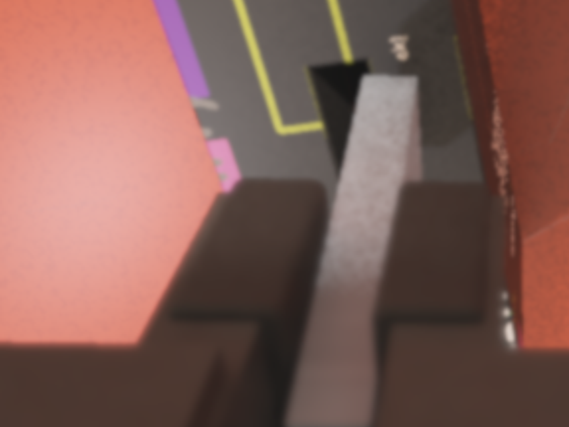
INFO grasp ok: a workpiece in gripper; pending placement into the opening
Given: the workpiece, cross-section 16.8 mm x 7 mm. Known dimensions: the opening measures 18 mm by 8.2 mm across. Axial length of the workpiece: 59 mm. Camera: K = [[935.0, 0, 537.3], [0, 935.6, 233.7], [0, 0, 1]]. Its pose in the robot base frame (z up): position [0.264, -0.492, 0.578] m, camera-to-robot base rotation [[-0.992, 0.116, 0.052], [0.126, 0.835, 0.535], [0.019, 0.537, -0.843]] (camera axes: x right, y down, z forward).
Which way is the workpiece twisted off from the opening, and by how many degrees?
Clockwise, 10°
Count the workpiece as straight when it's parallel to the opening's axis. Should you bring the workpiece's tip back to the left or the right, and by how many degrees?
The right, 3°
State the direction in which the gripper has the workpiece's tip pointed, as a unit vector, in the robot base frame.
[0.00, -0.11, -0.99]
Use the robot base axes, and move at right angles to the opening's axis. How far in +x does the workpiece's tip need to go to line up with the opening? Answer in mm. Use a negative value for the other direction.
7
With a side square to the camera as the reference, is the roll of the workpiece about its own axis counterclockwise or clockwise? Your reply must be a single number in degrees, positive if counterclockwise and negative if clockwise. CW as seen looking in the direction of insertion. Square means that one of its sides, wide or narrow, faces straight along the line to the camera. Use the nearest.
11
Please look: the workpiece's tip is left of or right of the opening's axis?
Right
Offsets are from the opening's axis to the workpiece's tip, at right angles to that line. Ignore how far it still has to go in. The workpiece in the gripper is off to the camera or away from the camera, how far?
To the camera, 4 mm.
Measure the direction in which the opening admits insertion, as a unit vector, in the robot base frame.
[0.00, 0.00, -1.00]
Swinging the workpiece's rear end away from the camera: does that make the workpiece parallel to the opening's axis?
No
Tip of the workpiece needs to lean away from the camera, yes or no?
Yes
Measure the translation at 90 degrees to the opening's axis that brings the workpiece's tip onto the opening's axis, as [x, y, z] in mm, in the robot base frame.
[6.7, 0.7, 0.0]
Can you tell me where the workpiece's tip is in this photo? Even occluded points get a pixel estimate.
[394, 129]
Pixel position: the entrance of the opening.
[353, 123]
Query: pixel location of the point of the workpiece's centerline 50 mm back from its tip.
[350, 407]
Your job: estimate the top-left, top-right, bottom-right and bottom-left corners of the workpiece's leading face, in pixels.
[363, 75], [416, 76], [422, 179], [373, 178]
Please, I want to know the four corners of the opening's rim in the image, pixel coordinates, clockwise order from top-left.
[308, 69], [366, 61], [394, 173], [341, 181]
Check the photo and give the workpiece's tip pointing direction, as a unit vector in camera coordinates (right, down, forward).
[-0.03, -0.63, 0.78]
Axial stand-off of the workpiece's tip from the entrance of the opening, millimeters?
5 mm
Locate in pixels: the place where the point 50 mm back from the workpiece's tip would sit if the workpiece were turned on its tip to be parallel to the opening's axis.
[335, 366]
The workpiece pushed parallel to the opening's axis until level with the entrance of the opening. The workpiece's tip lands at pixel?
[398, 113]
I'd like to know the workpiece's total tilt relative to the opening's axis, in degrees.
6 degrees
